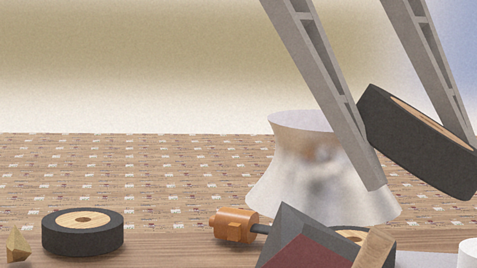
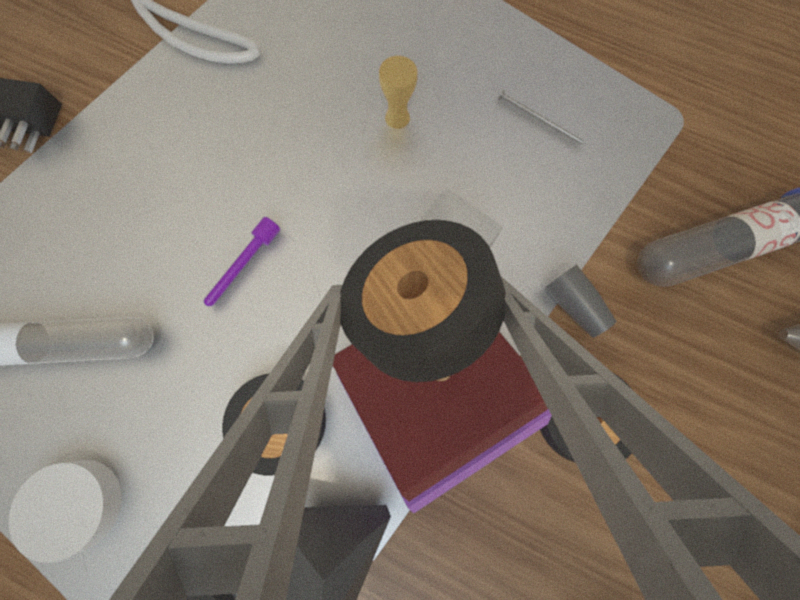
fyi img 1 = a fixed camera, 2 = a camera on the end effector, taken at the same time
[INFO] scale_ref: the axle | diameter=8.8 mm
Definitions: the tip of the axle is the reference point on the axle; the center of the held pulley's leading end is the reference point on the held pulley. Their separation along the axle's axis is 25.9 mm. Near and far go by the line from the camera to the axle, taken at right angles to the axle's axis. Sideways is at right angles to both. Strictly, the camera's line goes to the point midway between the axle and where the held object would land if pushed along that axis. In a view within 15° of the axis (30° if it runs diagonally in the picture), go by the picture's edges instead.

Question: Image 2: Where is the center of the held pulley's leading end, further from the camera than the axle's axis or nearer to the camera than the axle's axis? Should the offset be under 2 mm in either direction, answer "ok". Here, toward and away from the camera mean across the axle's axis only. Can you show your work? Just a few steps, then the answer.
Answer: Image 2: leading end at [429, 310], axle at [433, 337]
Image 1: leading end at [406, 159], axle at [382, 234]
Let g be the gap along the axis, d the offset away from image 2's camera, and s the offset to the right in image 2
s ≈ 0.5 mm
In image 2 it looks 8.2 mm out along the axis: 0.45 g + 0.89 d = 8.2
In image 1 it looks 24.6 mm out along the axis: 0.93 g - 0.16 d - 0.33 s = 24.6
Solving: g = 26.0 mm, d = -3.9 mm
=> Nearer

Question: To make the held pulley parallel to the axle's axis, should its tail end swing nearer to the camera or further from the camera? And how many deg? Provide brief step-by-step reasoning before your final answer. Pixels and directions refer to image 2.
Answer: Leading end at [429, 310]
10 mm back along its center line: [417, 292]
If it were straight, that would be at [425, 292]
The difference has a component of 1.9 px further from the camera
At about 2.99 px/mm, that's 1.9 / 2.99 = 0.6 mm
Its tail end leans asin(0.6 / 10) = 3° that way, so its leading end points nearer to the camera
=> 3° nearer
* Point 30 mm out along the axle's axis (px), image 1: [422, 154]
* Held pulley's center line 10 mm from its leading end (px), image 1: [424, 133]
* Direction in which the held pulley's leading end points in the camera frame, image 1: [-0.52, 0.83, 0.21]
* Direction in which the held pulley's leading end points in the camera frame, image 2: [0.37, 0.51, 0.77]
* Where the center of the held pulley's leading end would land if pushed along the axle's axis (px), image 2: [437, 347]
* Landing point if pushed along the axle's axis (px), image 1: [372, 227]

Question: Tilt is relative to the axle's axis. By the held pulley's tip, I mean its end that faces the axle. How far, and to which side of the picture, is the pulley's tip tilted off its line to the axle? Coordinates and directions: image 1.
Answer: 9° to the left
